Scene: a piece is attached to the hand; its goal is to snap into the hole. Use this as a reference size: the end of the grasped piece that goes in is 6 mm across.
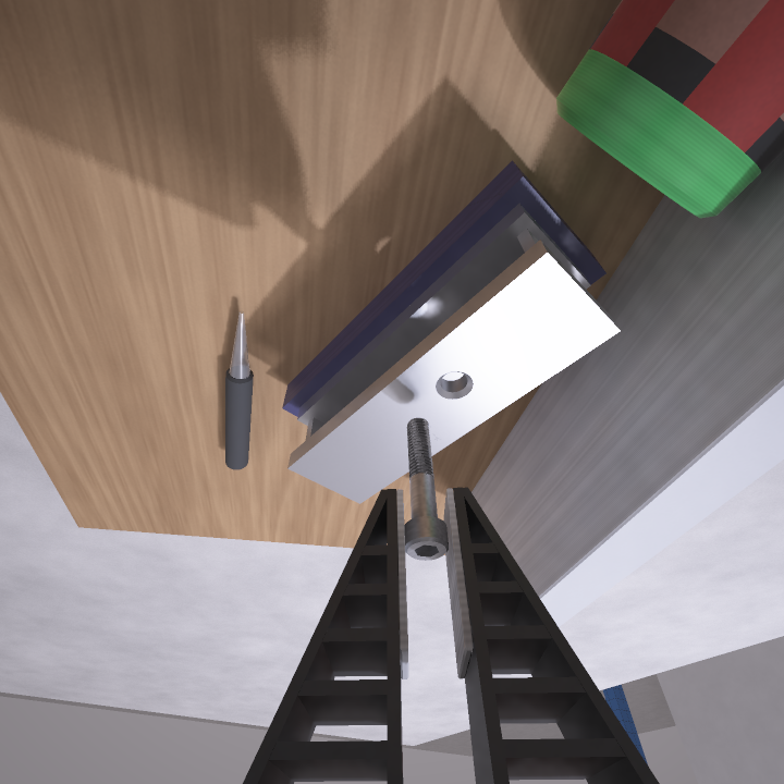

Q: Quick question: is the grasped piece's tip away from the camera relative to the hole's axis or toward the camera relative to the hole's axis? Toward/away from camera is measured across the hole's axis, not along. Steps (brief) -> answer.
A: Tip at (417, 424), hole at (454, 385)
Gap along the axis ≈ 6.9 mm
Pushed straight in, it lands at (416, 406)
Its miss has a component of 16.3 px away from the camera
Scale that way ≈ 2.67 px/mm
Offset = 16.3 / 2.67 = 6.1 mm
Answer: away

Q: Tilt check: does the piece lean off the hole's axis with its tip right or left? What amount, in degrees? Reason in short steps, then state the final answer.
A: Tip at (417, 424)
30 mm back along its center line: (425, 525)
If it were straight, that would be at (425, 525)
The difference has a component of 0.0 px right
At about 4.61 px/mm, that's 0.0 / 4.61 = 0.0 mm
Its tail end leans asin(0.0 / 30) = 0° that way
Answer: 0 degrees
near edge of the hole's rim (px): (453, 375)
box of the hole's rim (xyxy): [440, 375, 468, 395]
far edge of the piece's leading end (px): (419, 432)
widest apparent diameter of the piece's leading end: 22 px
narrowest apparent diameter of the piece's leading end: 15 px
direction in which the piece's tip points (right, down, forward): [0.00, -0.68, 0.73]
